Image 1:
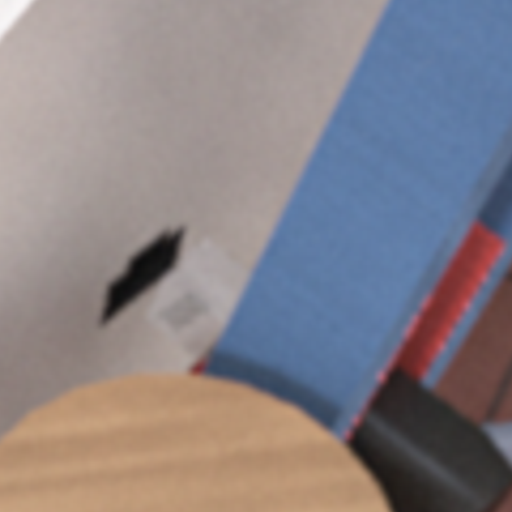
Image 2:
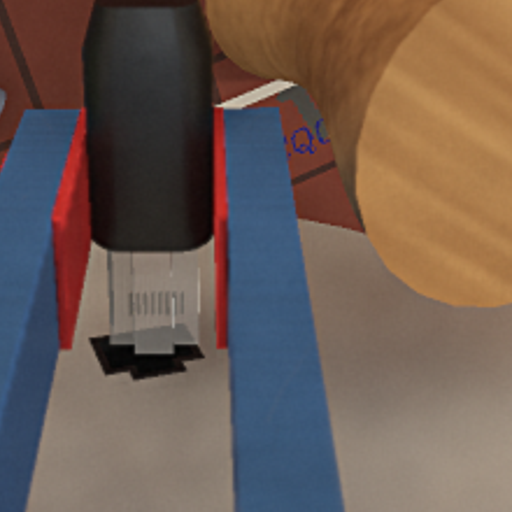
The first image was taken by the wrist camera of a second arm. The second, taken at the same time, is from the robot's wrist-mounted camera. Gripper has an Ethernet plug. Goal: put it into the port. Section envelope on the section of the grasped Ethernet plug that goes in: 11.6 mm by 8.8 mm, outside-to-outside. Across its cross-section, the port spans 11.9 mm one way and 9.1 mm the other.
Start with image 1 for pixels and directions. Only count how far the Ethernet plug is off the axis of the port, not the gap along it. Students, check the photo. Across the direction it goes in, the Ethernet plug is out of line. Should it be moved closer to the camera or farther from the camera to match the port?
Farther
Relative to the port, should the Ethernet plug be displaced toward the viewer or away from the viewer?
Away from the viewer
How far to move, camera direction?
3.7 mm away from the camera.
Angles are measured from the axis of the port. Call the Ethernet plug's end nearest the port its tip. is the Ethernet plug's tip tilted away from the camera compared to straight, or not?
no
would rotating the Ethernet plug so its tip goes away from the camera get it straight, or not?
yes
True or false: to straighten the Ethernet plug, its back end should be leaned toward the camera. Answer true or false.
true
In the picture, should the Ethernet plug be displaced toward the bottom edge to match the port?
Yes
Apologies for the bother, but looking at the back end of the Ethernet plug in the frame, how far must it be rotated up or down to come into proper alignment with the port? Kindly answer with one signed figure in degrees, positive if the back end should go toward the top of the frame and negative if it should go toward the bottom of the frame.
-2°
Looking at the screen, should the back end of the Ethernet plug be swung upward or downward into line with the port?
downward
